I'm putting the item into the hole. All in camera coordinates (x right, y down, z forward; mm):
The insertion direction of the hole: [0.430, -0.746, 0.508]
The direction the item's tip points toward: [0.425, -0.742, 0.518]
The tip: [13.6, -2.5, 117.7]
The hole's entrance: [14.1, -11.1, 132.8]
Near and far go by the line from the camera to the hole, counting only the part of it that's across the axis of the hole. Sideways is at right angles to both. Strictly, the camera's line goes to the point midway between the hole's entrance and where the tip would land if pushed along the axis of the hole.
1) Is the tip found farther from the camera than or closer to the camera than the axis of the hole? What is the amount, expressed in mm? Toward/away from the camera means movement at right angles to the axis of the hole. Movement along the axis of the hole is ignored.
closer, 8.7 mm
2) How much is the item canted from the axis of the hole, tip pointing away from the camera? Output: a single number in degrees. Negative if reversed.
+1
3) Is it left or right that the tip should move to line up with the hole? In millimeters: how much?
left, 4.6 mm
